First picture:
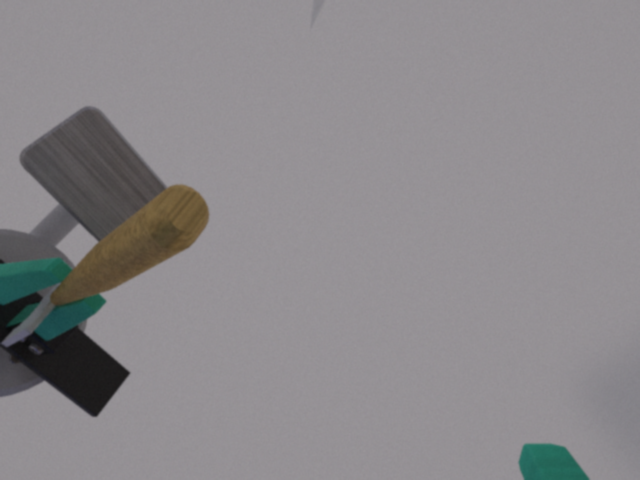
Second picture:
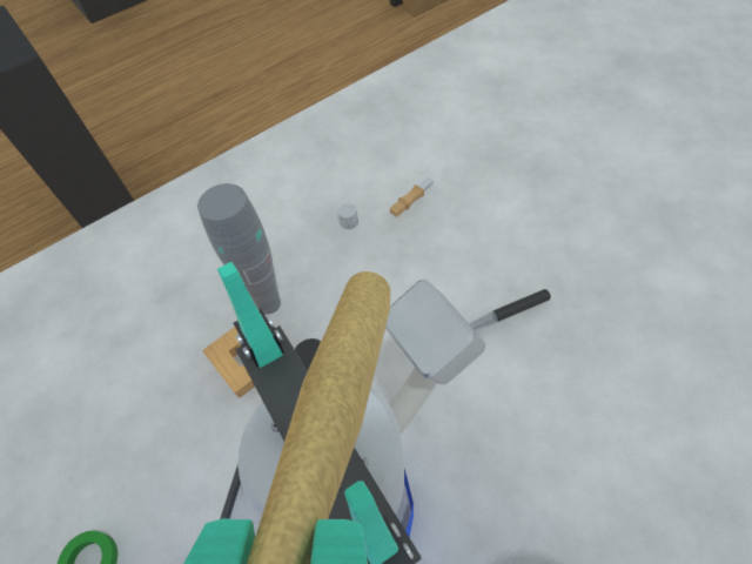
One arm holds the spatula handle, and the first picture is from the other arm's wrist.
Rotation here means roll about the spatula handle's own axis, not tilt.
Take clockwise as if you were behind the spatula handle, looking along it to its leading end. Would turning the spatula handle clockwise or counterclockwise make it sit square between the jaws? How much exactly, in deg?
4 degrees counterclockwise
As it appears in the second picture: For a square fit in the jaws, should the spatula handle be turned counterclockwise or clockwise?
counterclockwise
